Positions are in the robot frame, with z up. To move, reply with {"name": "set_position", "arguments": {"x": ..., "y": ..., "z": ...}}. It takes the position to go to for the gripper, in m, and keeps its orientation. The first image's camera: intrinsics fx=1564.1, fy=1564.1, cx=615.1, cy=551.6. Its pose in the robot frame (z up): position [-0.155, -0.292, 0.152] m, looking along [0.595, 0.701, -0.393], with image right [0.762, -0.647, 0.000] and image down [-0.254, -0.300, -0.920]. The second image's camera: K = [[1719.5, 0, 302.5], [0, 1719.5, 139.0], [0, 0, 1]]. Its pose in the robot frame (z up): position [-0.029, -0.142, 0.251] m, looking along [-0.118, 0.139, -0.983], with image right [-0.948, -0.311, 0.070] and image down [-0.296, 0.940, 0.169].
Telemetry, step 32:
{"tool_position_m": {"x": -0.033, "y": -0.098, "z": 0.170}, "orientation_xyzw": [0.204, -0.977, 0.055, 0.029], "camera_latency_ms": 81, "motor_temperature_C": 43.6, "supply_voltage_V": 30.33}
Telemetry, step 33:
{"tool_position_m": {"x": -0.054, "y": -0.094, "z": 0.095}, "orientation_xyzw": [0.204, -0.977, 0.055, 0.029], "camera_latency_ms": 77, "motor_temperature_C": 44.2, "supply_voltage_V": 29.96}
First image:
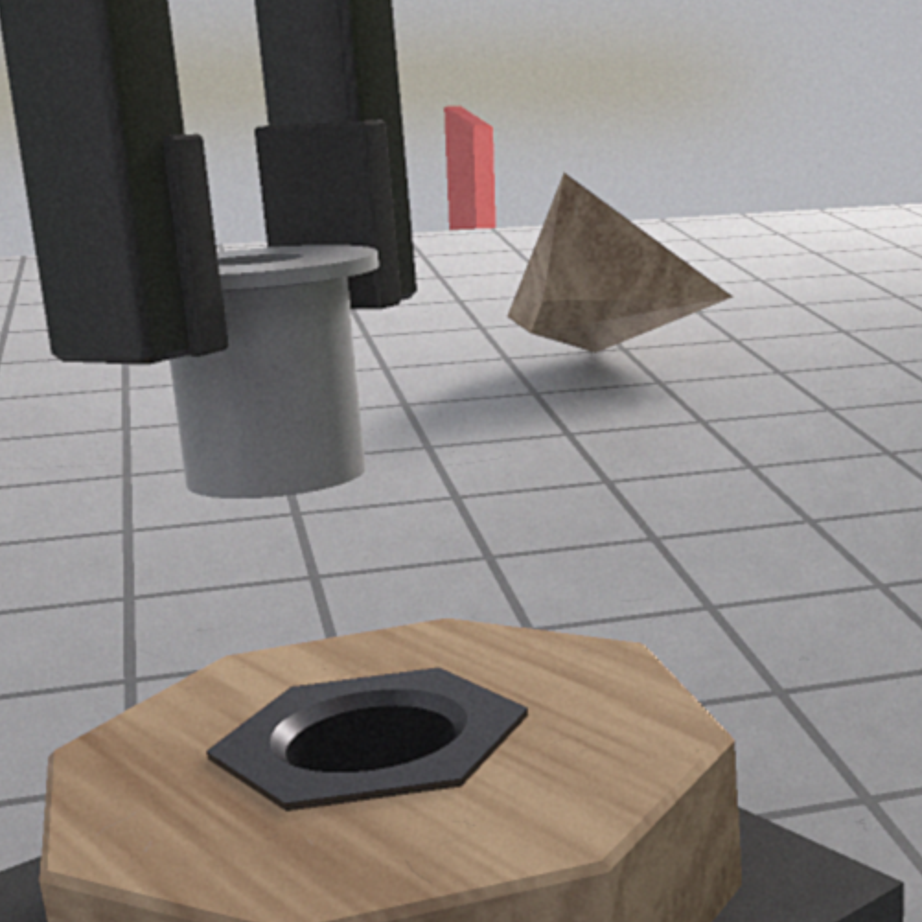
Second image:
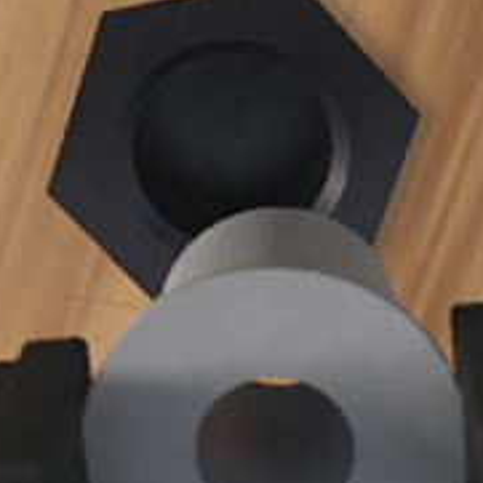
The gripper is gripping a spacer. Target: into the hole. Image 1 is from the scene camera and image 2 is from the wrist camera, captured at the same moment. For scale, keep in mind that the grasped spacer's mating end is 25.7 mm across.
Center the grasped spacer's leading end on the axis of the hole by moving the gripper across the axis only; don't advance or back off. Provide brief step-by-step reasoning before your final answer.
Now at {"x": -0.054, "y": -0.094, "z": 0.095}
Move by {"x": 0.007, "y": -0.005, "z": 0.001}
x: -0.054 + 0.007 = -0.047
y: -0.094 - 0.005 = -0.099
z: 0.095 + 0.001 = 0.096
Answer: {"name": "set_position", "arguments": {"x": -0.047, "y": -0.099, "z": 0.096}}

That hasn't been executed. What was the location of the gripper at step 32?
{"x": -0.033, "y": -0.098, "z": 0.170}

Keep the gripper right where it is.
{"name": "set_position", "arguments": {"x": -0.054, "y": -0.094, "z": 0.095}}
